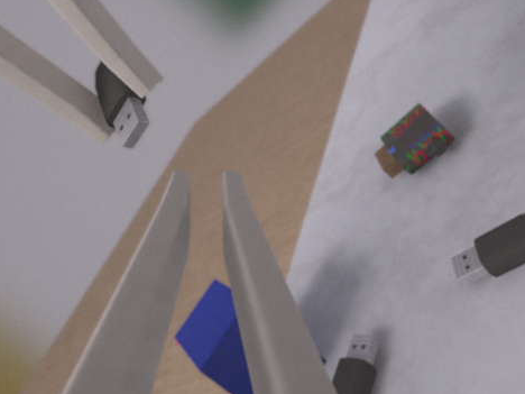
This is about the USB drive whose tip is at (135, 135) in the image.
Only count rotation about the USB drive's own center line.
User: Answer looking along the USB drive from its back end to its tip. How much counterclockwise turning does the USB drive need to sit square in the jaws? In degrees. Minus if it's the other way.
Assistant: 10

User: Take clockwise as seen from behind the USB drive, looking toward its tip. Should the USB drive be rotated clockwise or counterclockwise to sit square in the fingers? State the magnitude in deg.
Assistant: 10° counterclockwise

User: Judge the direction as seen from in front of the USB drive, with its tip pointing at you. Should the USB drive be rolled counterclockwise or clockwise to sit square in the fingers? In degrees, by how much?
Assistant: 10° clockwise

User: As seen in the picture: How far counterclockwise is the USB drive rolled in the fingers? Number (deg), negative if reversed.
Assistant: 10
